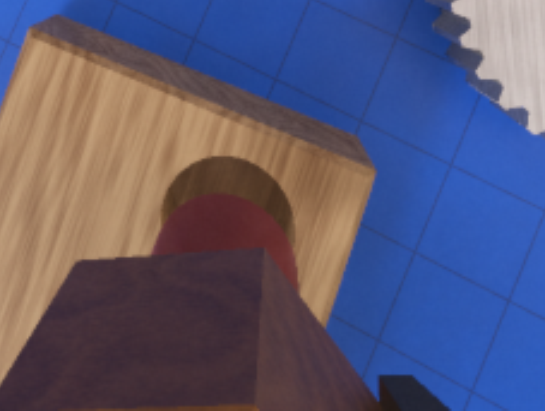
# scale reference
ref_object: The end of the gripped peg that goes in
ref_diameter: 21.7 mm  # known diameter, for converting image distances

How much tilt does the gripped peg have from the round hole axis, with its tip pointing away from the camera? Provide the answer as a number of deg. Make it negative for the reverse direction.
0
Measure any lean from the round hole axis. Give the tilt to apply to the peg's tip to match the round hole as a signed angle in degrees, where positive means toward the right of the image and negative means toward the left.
-3°
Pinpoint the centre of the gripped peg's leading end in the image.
(224, 268)
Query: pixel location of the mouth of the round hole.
(226, 225)
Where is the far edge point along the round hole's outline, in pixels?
(223, 296)
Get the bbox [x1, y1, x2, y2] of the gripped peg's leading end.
[153, 193, 297, 345]
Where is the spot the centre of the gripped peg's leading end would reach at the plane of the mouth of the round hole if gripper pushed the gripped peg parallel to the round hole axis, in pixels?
(226, 225)
